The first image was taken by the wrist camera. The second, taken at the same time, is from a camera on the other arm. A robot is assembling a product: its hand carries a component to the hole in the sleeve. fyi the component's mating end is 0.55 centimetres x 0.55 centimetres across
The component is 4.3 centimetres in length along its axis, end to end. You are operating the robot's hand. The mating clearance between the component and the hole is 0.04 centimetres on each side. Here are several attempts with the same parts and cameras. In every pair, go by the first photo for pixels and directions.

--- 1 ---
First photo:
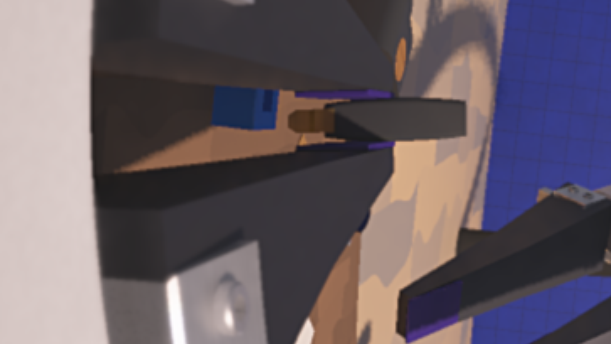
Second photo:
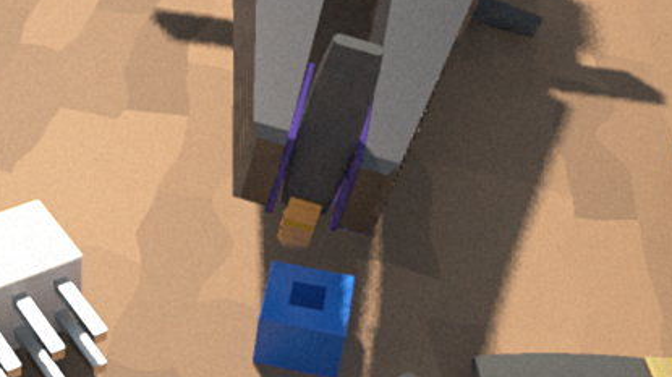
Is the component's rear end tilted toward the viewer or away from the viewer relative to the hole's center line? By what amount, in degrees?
toward, 1°
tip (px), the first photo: (289, 121)

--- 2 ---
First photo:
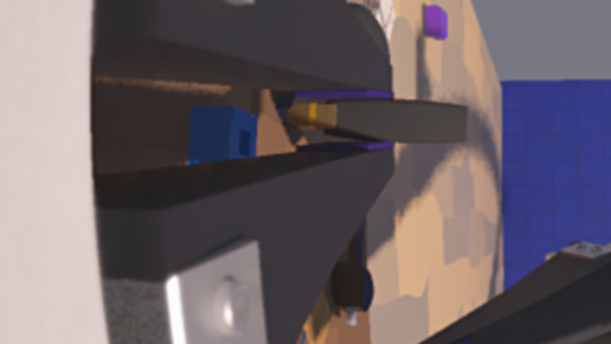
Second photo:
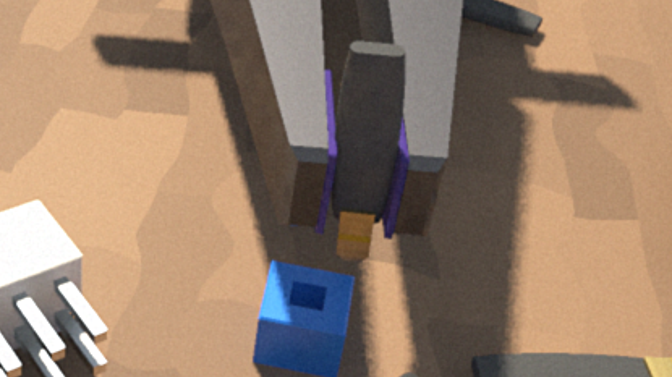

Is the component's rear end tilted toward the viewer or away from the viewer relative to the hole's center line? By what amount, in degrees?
away, 2°
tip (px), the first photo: (289, 115)

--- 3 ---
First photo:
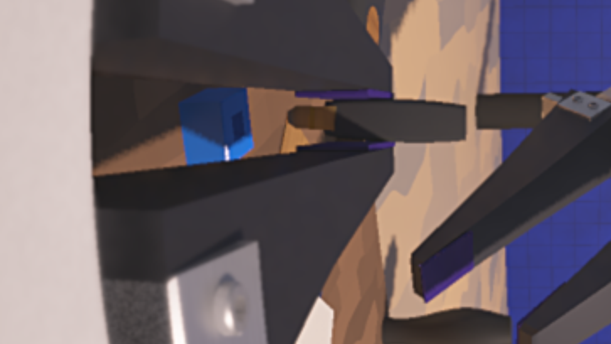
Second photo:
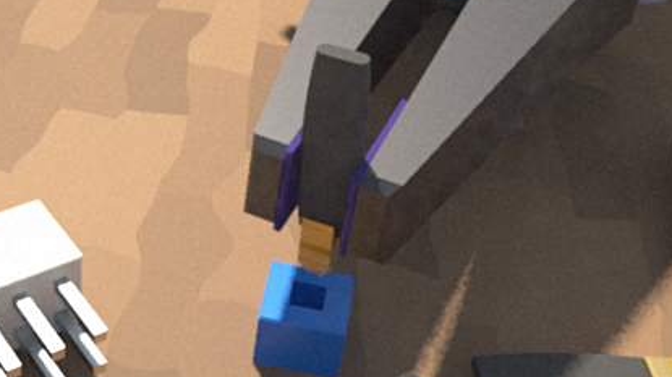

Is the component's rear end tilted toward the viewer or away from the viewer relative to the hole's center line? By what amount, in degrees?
0°
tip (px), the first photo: (289, 116)

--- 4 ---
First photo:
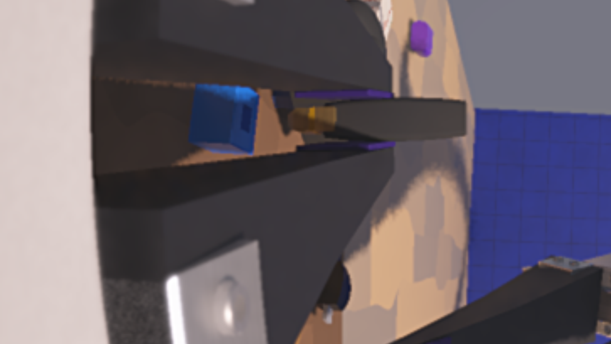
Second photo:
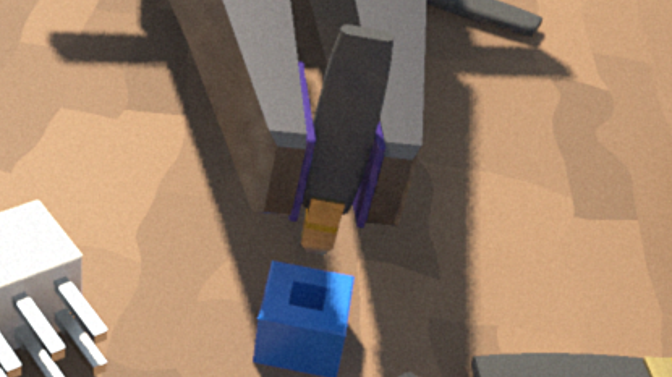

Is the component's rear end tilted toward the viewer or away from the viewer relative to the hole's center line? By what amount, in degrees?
toward, 3°
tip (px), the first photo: (289, 121)

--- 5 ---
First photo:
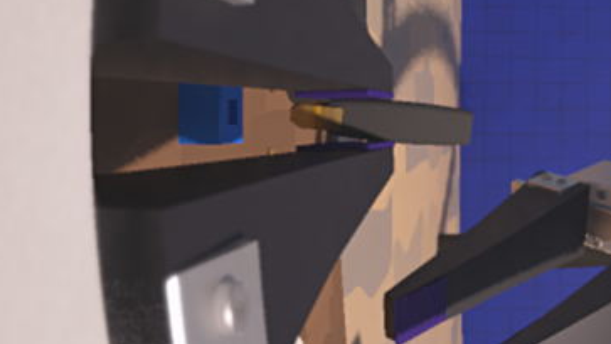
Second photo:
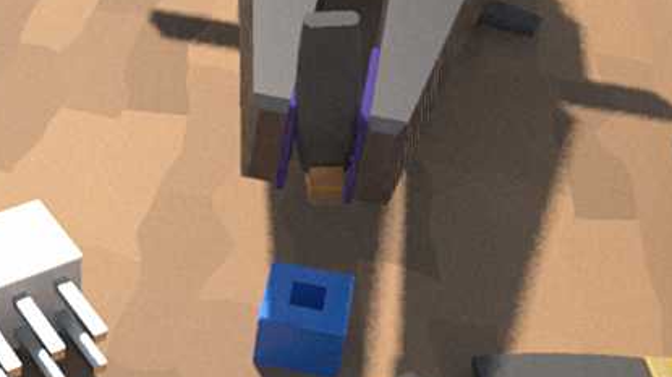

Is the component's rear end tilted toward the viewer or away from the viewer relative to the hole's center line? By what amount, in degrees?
away, 13°
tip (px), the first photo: (290, 113)
